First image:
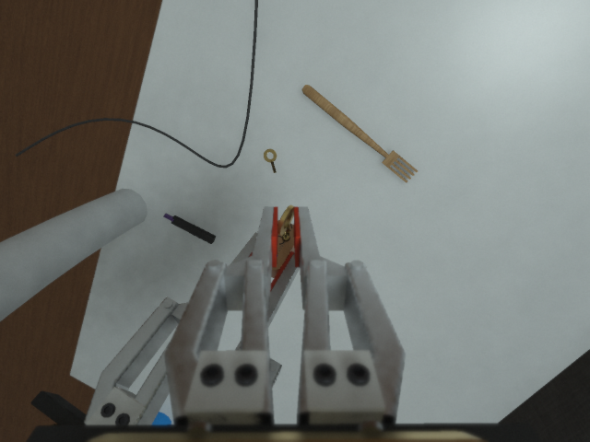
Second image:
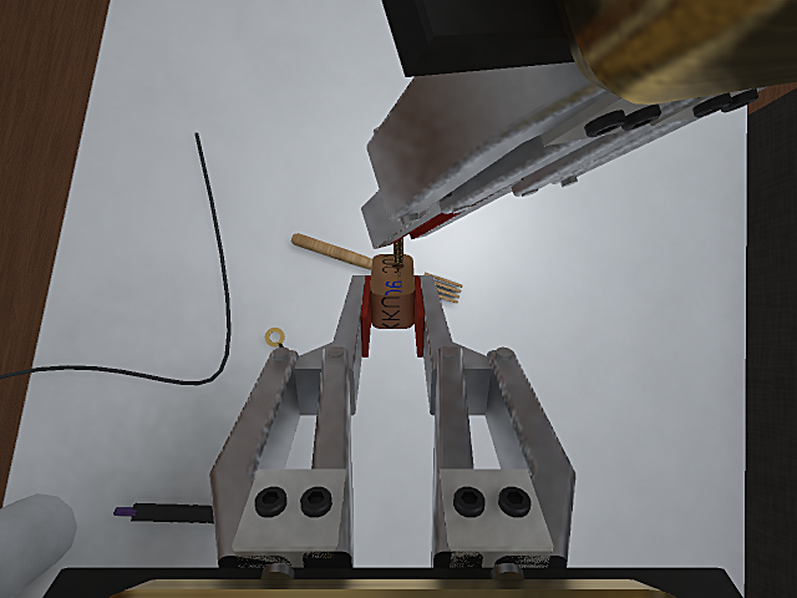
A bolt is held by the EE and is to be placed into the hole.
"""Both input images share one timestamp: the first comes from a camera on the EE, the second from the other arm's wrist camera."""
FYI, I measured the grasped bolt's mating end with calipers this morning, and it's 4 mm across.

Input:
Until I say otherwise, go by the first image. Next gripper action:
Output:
It's lined up and straight, so guide it straight in.
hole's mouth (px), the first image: (285, 237)
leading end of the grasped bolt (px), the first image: (286, 236)
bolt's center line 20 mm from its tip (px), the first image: (286, 221)
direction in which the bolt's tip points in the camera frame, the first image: [-0.01, 0.44, 0.90]
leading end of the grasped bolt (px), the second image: (398, 261)
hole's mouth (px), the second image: (397, 265)
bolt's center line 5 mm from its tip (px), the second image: (398, 250)
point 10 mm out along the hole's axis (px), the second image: (398, 243)
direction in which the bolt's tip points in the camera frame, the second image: [0.00, 0.82, 0.57]
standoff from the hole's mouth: 1.9 mm
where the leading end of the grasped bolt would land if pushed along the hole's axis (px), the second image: (398, 265)
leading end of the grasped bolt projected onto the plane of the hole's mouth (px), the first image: (286, 238)
